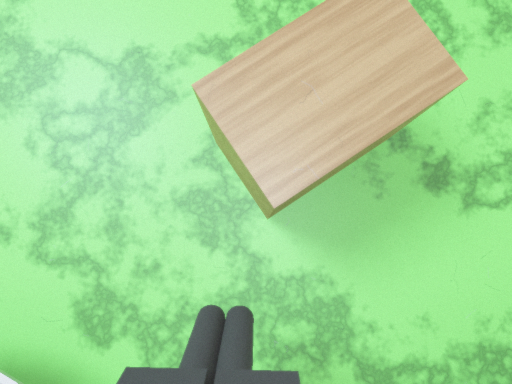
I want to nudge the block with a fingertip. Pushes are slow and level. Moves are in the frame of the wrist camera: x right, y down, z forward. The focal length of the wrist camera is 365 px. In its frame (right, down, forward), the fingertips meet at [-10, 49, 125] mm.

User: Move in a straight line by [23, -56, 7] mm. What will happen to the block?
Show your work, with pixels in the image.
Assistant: The push goes from [225, 336] to [291, 174].
In the image, it goes mostly up.
The center of mass is at [312, 118]. Projected to the push's height, it's at [321, 98].
The push's line passes through the center of mass.
Pushing up, through the center of mass, slides it with almost no turn.
Answer: It slides along with almost no turn.

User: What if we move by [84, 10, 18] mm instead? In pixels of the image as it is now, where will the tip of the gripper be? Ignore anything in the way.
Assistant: [442, 344]

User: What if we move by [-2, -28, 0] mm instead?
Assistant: [219, 253]

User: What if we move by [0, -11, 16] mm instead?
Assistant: [228, 290]

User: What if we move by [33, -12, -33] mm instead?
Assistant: [345, 339]

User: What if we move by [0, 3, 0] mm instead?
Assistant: [225, 345]

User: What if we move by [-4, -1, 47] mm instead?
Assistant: [226, 294]

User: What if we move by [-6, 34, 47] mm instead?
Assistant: [222, 368]
